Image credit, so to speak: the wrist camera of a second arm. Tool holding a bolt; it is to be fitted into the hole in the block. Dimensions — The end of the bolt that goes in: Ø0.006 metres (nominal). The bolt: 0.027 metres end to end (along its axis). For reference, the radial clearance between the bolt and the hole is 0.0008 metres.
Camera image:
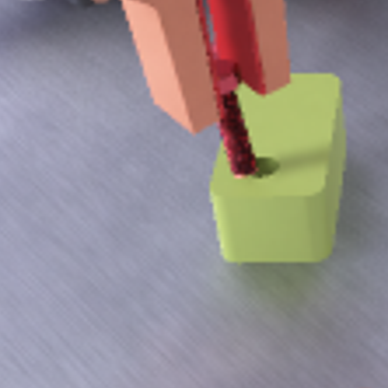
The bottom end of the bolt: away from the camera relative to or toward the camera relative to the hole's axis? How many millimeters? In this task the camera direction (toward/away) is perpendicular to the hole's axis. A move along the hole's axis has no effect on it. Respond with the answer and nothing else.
Toward, 1 mm
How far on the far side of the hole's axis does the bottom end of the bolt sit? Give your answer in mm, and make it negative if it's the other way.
-1
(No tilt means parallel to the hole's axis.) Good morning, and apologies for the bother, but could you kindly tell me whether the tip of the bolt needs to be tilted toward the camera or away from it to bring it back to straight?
Away
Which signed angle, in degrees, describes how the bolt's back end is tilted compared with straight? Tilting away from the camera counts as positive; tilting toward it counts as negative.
+8°
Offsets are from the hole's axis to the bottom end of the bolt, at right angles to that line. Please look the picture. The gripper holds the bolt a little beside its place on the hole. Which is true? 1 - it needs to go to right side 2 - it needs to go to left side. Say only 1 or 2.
1
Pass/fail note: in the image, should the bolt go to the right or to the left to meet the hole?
To the right
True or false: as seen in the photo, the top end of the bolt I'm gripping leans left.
True
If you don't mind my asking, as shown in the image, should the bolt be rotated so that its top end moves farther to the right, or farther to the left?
Its top end should move 6° farther to the right.
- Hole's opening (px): (262, 166)
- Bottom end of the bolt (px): (245, 170)
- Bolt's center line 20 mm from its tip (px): (222, 95)
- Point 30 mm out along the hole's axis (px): (245, 59)
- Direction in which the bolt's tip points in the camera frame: [0.15, 0.84, 0.52]
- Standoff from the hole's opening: 1 mm
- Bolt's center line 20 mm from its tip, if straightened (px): (233, 100)
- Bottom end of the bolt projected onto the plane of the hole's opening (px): (245, 172)
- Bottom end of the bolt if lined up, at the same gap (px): (262, 164)
